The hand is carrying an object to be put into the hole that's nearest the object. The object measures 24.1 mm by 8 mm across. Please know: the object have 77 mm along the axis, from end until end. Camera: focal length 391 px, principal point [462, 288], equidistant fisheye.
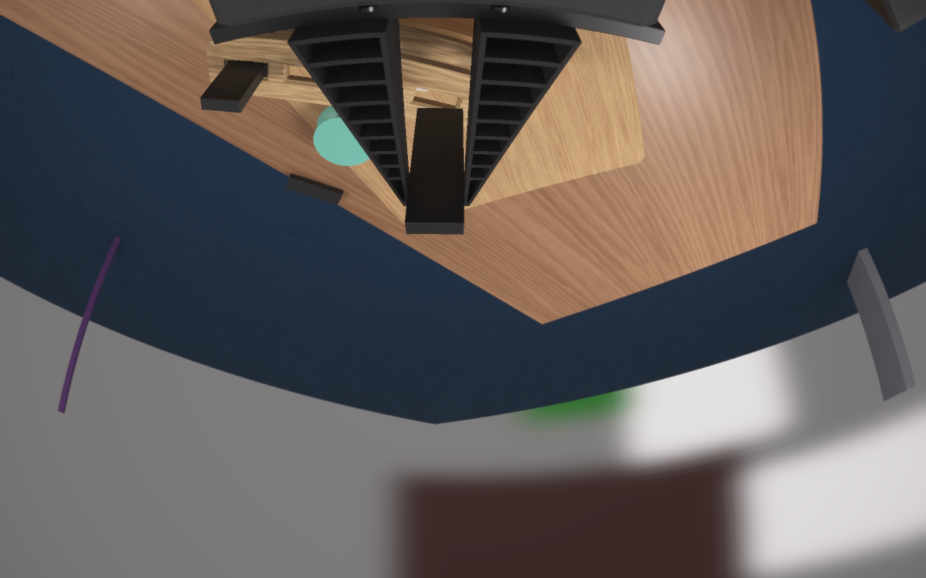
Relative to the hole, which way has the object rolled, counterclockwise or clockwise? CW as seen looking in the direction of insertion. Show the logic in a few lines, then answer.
Across its leading end, its midline runs from [418, 113] to [461, 113]
Matched to the hole, that would run from [419, 108] to [460, 118]
So it's rolled about 16° counterclockwise
Answer: Counterclockwise
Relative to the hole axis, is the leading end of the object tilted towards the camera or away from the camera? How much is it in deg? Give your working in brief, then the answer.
If it were straight, the object would be seen about 35° from end-on
It's seen about 37° from end-on
Its tail end leans 37 - 35 = 2° away from the camera, so its leading end points towards the camera
Answer: 2° towards
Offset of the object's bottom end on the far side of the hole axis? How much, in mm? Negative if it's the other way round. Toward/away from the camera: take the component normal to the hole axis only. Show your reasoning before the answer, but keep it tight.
Leading end at [440, 113], hole at [436, 100]
Gap along the axis ≈ 22.5 mm
Pushed straight in, it lands at [441, 91]
Its miss has a component of 9.1 px towards the camera
Scale that way ≈ 1.4 px/mm
Offset = 9.1 / 1.4 = 6.5 mm
Answer: -6.5
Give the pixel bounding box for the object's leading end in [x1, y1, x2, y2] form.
[418, 108, 462, 118]
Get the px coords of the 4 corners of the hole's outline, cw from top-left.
[416, 88], [460, 99], [454, 112], [412, 102]
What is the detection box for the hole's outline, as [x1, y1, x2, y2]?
[412, 88, 460, 112]
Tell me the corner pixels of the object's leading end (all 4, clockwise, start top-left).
[418, 108], [462, 108], [461, 118], [418, 118]
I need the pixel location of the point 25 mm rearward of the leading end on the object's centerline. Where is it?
[438, 143]
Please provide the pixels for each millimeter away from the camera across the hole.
1.4
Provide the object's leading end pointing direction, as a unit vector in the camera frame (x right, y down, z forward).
[-0.01, -0.89, 0.45]
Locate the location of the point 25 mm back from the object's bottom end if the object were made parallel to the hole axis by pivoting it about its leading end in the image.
[438, 142]
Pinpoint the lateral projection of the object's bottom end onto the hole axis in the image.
[434, 122]
